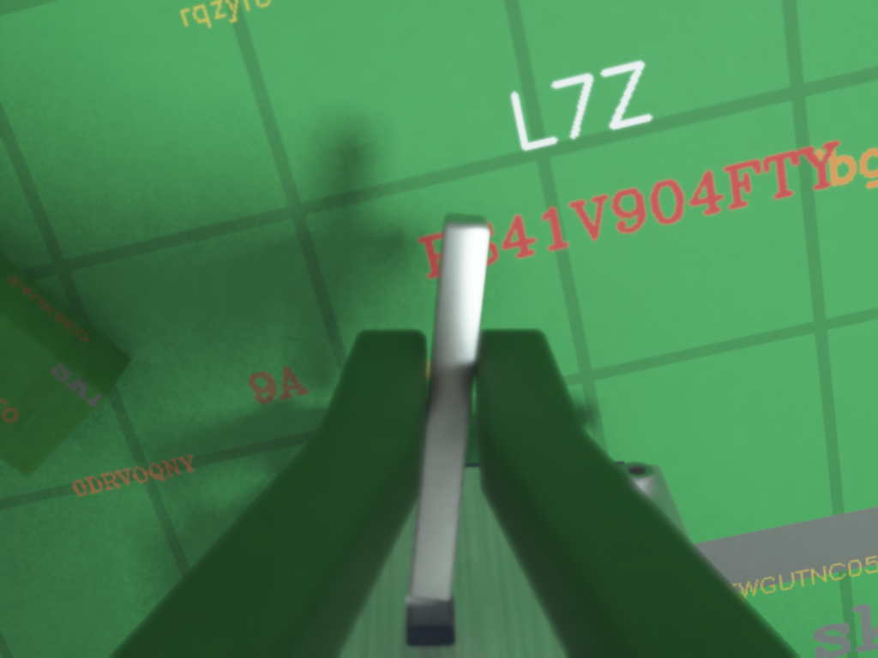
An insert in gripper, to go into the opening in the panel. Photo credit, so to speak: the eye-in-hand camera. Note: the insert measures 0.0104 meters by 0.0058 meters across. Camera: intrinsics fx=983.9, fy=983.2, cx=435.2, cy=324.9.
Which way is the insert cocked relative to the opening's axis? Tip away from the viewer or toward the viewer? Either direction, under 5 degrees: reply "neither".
Toward

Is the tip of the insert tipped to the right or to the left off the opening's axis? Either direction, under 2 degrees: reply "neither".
Left

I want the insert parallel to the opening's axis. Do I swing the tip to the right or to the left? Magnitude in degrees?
6 degrees right

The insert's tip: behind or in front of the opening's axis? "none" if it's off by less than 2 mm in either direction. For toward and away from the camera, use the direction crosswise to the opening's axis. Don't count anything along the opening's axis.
none

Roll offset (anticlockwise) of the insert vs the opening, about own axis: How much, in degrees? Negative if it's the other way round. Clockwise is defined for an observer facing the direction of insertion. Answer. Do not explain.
-1

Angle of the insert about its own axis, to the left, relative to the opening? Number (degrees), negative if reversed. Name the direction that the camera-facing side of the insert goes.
1

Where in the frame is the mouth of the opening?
(430, 619)

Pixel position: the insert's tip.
(429, 583)

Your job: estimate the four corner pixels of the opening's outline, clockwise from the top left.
(406, 593), (454, 593), (456, 646), (404, 647)

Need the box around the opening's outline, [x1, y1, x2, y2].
[404, 593, 456, 647]

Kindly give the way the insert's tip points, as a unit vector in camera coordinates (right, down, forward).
[-0.09, 0.97, 0.24]

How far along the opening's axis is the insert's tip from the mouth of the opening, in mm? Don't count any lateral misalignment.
6 mm

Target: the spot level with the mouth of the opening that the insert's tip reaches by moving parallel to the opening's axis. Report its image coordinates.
(430, 618)

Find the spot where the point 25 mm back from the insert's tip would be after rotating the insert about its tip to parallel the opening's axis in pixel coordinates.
(427, 430)
